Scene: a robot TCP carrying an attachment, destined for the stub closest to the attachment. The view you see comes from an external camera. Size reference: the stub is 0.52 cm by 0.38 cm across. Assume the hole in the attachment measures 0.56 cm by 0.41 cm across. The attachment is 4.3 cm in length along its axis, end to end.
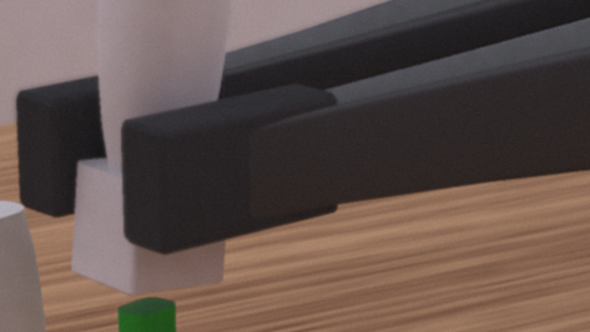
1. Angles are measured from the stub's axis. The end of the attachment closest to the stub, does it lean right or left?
It leans left.

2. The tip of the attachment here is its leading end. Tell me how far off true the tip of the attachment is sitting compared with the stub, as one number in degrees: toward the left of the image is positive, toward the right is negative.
5°

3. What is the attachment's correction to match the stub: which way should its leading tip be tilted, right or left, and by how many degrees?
Right, 5 degrees

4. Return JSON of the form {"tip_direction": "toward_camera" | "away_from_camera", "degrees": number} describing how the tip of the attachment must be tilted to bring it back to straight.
{"tip_direction": "away_from_camera", "degrees": 2}

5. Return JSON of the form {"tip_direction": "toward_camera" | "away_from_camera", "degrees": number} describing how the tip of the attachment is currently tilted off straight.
{"tip_direction": "toward_camera", "degrees": 2}

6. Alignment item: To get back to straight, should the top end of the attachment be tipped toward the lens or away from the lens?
The top end should be tipped 2° toward the lens.
